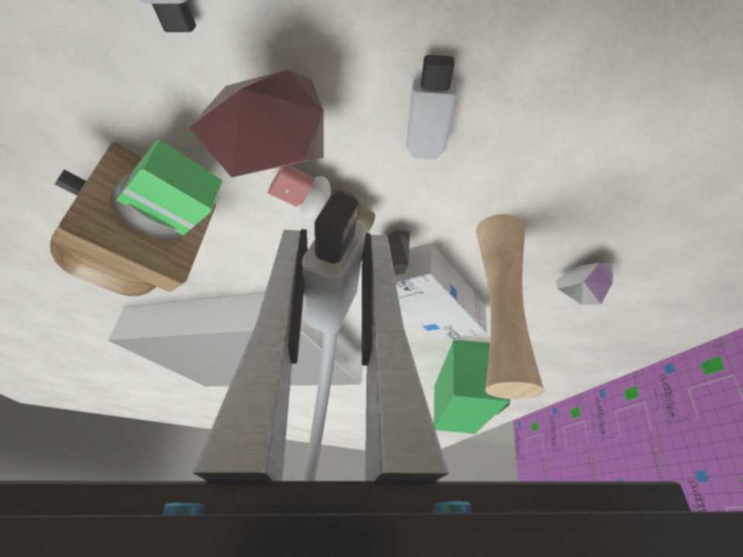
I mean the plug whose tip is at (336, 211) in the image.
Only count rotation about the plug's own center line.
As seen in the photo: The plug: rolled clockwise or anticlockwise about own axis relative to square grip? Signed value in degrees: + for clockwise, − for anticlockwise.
21

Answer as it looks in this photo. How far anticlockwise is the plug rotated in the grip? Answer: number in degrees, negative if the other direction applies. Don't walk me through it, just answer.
-21

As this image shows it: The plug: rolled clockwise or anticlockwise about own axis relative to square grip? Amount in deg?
Clockwise, 21°

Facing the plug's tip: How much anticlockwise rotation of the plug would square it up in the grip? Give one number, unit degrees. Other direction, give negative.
21
